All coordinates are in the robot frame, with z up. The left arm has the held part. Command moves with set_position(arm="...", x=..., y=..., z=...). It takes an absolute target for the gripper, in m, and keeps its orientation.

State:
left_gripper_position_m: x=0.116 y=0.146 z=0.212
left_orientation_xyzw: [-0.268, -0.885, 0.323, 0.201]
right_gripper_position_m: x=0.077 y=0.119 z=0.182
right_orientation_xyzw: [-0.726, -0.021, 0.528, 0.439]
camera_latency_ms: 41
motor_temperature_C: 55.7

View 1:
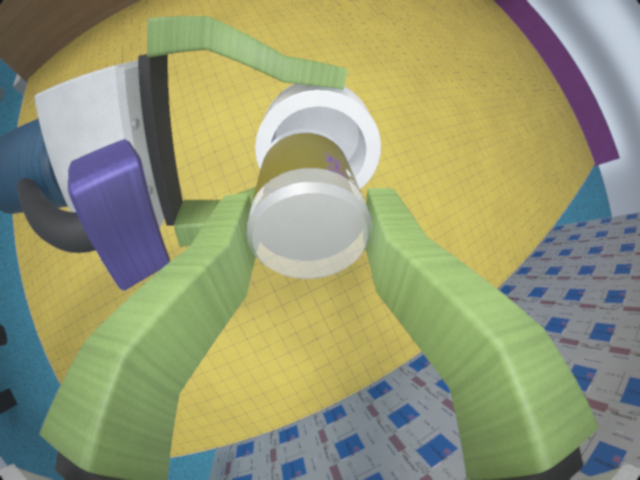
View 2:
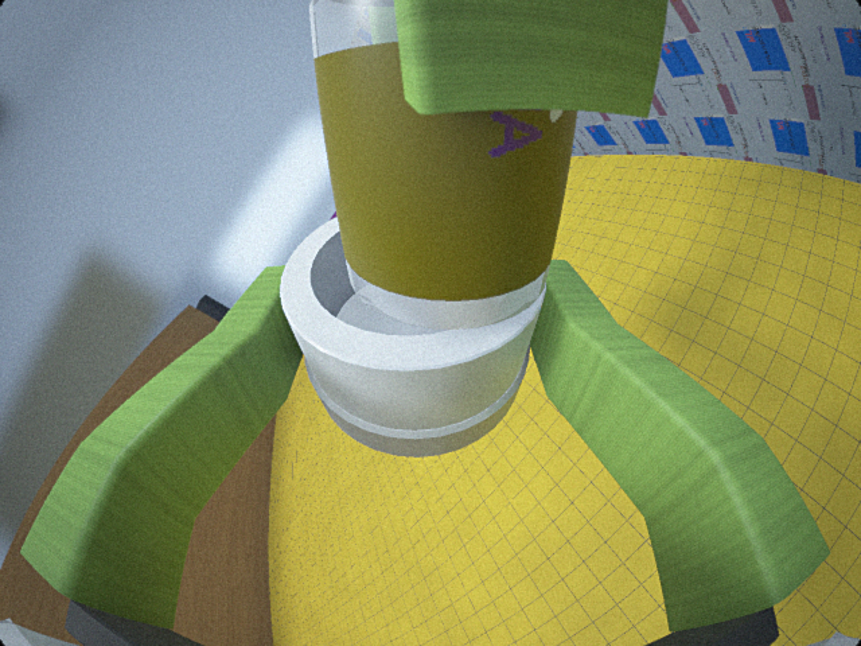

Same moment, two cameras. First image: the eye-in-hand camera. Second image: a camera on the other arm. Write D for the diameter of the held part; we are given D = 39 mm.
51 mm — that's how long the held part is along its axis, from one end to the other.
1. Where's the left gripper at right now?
x=0.116 y=0.146 z=0.212
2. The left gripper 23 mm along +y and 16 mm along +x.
set_position(arm="left", x=0.132, y=0.169, z=0.212)
